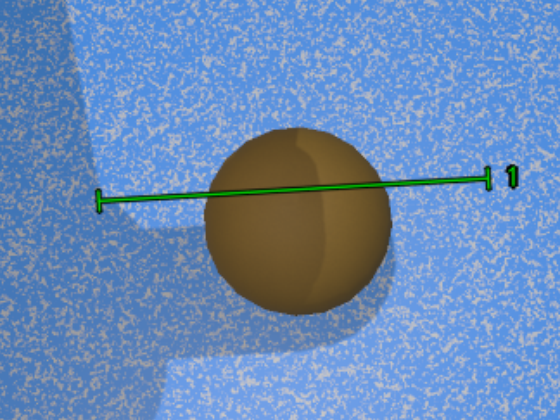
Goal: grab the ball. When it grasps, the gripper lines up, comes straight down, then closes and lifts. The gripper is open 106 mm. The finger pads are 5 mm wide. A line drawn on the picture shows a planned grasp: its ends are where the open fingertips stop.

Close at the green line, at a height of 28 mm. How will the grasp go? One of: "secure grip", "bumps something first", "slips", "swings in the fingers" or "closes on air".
secure grip
